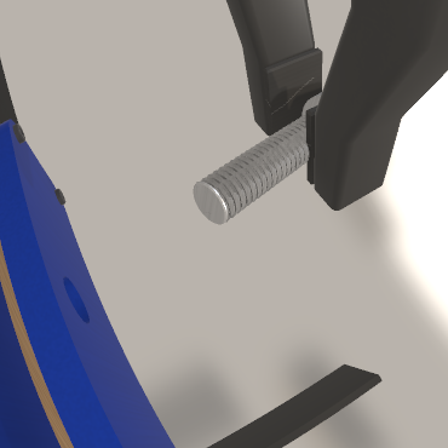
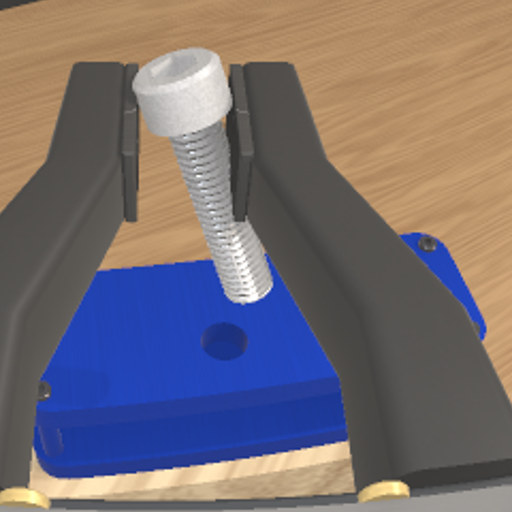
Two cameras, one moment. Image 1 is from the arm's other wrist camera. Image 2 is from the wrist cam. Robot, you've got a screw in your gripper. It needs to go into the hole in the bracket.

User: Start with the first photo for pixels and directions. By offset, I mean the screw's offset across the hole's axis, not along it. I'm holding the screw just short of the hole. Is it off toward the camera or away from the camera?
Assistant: It's off toward the camera.

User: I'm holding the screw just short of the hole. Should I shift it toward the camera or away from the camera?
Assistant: I should shift it away from the camera.

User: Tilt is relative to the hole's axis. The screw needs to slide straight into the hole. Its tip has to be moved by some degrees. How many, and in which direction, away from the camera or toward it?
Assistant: 20 degrees, away from the camera.

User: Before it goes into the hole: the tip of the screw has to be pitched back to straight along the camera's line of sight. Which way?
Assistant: Away from the lens

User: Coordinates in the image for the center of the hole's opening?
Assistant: (76, 300)

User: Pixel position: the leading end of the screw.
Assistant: (208, 204)

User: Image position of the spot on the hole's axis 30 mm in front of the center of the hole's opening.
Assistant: (195, 238)

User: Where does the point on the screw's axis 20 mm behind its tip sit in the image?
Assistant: (273, 159)

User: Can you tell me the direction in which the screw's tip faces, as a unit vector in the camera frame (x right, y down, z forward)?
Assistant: [-0.59, 0.49, -0.65]

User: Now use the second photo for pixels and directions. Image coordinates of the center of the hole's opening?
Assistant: (224, 341)

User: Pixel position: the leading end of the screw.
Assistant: (249, 287)

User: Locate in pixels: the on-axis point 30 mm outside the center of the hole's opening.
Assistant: (232, 259)

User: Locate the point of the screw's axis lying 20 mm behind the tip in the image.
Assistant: (222, 208)

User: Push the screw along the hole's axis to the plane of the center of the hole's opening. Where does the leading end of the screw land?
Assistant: (236, 380)

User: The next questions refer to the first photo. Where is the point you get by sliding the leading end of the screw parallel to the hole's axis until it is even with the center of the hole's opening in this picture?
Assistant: (55, 283)

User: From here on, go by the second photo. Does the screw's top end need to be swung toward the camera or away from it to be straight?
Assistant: The top end needs to be swung toward the camera.

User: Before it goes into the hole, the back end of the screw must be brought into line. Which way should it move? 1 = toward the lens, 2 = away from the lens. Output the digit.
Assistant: 1

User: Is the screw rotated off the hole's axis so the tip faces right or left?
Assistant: right

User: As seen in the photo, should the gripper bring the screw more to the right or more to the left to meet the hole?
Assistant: It should bring it more to the left.
